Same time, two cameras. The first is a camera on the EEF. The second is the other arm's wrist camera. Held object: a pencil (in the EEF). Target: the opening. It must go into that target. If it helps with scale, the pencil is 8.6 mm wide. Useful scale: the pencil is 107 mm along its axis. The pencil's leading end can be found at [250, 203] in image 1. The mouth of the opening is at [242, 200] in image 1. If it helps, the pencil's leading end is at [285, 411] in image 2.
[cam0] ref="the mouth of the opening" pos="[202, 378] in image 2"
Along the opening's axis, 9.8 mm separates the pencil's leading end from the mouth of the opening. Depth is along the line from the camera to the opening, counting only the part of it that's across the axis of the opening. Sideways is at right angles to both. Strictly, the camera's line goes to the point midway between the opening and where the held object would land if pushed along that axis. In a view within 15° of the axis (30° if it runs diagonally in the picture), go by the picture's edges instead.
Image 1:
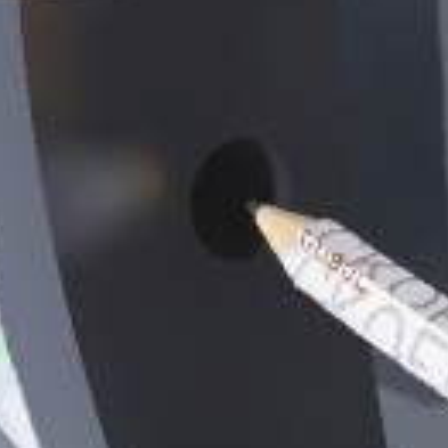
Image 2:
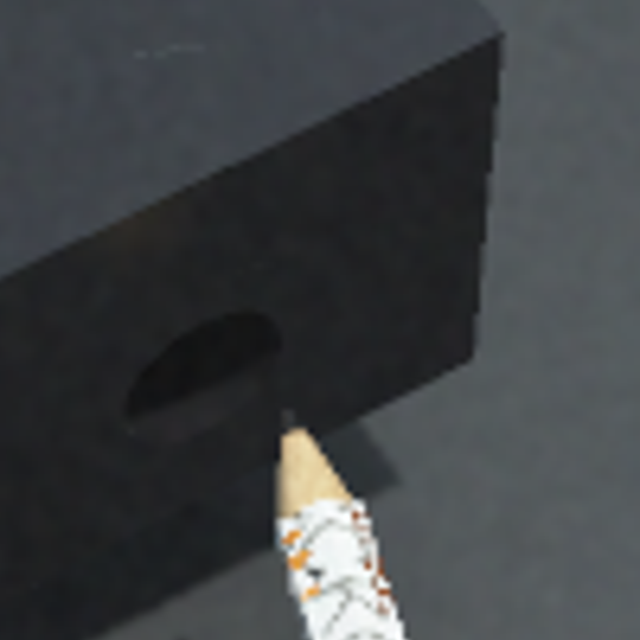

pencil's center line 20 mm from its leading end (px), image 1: [360, 286]
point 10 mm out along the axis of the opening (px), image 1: [286, 215]
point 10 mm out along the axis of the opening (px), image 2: [258, 459]
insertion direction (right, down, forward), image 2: [-0.50, -0.80, 0.34]
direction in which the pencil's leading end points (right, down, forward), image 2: [-0.24, -0.90, 0.36]
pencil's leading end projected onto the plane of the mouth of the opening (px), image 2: [229, 332]
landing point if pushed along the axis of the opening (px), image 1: [208, 188]
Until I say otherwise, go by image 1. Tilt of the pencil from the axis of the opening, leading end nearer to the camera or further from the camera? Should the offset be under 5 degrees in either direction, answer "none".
nearer
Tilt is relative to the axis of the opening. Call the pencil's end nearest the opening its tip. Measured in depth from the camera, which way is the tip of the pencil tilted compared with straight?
Toward the camera
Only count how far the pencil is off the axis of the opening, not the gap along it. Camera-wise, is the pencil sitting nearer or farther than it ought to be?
nearer
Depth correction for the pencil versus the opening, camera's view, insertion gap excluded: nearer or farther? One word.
farther
